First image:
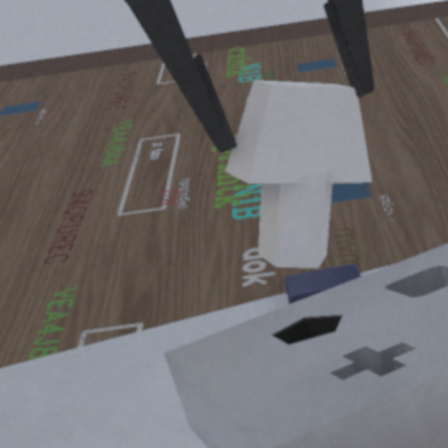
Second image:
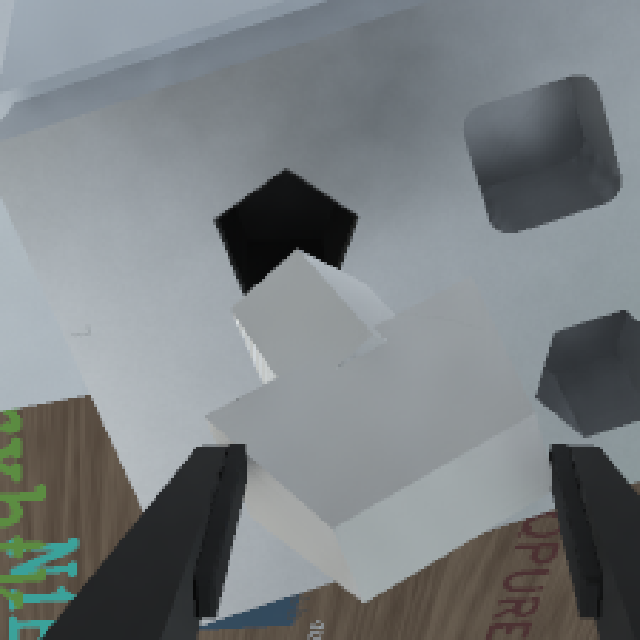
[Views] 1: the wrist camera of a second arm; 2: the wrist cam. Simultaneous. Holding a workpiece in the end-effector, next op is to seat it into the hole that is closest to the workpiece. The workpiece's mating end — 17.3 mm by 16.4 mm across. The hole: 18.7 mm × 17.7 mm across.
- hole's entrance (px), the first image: (308, 328)
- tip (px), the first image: (293, 259)
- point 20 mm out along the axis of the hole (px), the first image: (288, 255)
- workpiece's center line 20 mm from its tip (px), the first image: (299, 178)
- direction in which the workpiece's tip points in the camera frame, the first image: [-0.08, 0.92, 0.39]
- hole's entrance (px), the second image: (287, 239)
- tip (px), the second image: (297, 313)
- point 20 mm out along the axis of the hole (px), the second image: (290, 300)
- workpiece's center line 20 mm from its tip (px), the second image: (361, 394)
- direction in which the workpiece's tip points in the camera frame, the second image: [-0.42, -0.34, 0.85]
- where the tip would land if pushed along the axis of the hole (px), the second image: (293, 255)
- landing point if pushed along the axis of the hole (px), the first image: (312, 330)
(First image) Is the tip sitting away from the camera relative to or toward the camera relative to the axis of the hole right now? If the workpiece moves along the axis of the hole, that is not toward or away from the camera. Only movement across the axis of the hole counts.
toward
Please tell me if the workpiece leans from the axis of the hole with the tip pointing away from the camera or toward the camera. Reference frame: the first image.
away
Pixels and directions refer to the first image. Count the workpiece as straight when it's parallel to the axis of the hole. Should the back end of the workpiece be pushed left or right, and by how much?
Left, 18.5°
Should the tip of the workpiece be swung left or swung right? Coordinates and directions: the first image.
It should be swung right.
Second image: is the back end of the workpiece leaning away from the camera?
yes
